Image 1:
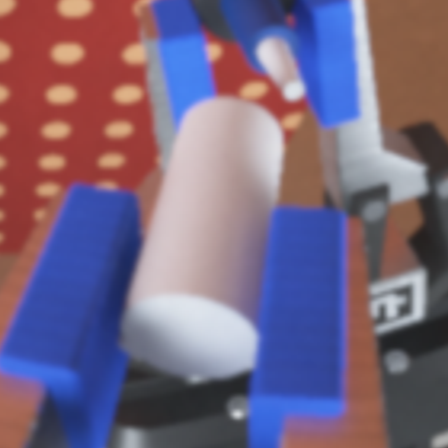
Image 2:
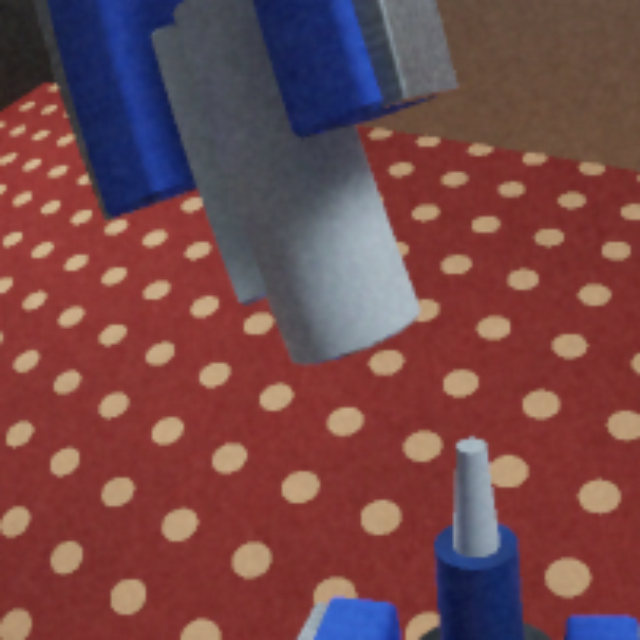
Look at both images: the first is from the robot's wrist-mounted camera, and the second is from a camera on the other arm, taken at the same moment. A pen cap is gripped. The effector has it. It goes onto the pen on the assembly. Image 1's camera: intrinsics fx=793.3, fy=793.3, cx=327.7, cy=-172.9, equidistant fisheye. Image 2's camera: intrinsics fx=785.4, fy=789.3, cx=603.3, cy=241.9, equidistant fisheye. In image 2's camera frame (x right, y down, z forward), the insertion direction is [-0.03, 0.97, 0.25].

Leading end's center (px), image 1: [231, 137]
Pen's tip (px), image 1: [293, 90]
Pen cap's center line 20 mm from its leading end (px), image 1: [206, 256]
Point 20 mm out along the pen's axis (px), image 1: [345, 187]
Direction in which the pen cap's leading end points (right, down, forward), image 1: [0.02, -0.25, 0.97]
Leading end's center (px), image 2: [356, 336]
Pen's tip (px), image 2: [471, 445]
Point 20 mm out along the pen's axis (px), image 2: [466, 215]
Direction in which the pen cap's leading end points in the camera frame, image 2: [0.30, 0.93, 0.20]
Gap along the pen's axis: 8.8 mm
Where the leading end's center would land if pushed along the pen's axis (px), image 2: [364, 428]
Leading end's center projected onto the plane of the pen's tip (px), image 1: [216, 96]
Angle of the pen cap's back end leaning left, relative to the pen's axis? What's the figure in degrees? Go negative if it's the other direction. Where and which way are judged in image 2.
18
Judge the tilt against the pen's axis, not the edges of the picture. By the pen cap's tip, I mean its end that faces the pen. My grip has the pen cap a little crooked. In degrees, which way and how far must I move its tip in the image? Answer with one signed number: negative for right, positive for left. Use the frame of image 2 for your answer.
18°
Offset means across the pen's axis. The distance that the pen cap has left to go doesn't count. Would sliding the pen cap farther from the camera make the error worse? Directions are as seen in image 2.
Yes
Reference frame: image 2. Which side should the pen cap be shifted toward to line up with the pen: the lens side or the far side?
the lens side
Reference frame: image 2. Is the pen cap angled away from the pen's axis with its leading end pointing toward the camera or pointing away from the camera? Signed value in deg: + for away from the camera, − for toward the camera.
-8
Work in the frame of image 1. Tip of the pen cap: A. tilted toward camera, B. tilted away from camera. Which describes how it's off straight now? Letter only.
B
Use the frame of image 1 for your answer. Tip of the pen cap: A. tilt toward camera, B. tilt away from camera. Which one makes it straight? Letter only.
A
